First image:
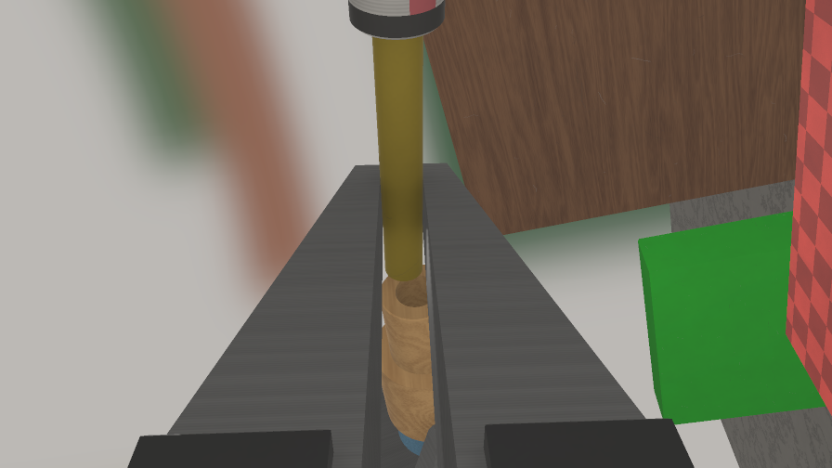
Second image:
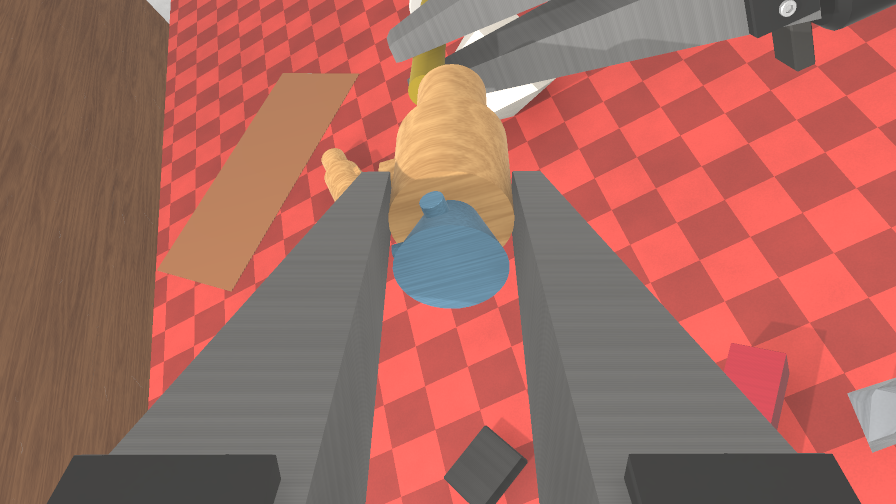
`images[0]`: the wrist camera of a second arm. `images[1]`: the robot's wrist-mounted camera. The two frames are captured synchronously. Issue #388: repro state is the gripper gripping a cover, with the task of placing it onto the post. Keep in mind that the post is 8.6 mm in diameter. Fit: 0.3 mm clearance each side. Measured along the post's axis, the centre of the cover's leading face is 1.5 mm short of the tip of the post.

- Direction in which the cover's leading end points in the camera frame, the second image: [0.01, -0.68, 0.73]
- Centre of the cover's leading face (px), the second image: [451, 94]
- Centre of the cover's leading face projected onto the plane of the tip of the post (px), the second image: [451, 91]
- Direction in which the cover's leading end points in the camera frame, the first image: [-0.09, -0.70, -0.71]
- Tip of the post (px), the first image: [403, 267]
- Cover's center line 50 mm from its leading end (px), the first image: [431, 405]
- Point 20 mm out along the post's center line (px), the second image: [421, 130]
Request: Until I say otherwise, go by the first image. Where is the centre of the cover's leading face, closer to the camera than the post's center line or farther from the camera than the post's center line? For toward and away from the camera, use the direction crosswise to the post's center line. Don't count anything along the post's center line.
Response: Closer
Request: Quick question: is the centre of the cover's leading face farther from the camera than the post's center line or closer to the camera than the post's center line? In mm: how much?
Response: Closer, 5.8 mm
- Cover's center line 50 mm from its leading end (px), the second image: [451, 230]
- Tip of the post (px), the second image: [425, 91]
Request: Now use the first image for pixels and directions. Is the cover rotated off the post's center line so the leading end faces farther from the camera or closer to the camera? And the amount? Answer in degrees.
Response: Closer, 1°
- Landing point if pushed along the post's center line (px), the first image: [415, 286]
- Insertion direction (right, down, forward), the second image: [0.02, -0.62, 0.78]
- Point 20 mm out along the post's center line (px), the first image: [405, 322]
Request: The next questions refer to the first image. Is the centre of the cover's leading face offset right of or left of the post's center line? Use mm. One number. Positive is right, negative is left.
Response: 2.6
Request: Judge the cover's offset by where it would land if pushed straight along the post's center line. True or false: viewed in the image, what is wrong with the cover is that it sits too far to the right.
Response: True
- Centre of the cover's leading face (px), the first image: [415, 290]
